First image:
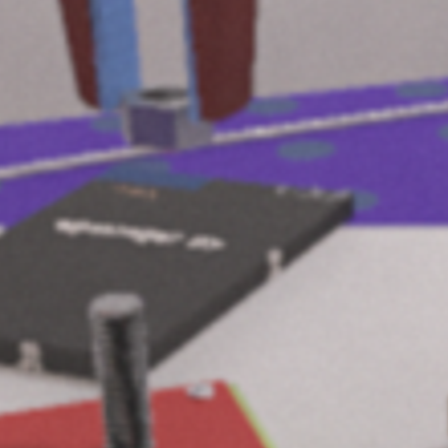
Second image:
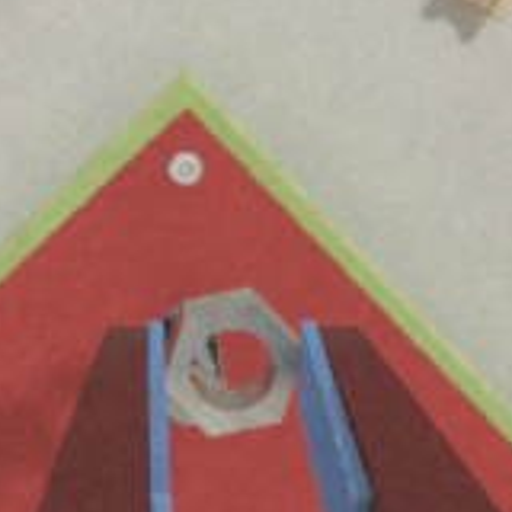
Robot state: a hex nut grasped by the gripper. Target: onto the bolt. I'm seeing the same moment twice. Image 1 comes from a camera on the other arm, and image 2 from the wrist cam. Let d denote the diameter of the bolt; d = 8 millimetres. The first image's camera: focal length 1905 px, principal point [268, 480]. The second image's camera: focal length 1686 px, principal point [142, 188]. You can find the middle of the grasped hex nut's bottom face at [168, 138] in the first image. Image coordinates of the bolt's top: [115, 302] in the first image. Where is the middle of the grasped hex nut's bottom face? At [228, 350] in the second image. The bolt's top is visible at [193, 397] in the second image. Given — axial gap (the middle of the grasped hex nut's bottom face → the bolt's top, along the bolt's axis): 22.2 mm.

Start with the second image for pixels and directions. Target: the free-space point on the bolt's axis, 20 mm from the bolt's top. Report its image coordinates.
[199, 462]

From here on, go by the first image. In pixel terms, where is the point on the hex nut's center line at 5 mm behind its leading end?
[166, 106]

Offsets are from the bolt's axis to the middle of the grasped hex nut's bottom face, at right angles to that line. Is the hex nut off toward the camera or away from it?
away

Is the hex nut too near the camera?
No

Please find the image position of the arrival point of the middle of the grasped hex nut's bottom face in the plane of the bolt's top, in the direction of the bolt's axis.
[178, 275]

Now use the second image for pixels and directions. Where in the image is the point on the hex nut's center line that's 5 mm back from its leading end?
[231, 365]

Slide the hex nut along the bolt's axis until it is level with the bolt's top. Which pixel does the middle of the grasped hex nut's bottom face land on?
[219, 289]

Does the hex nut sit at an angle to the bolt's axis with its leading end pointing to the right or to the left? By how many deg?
Left, 1°
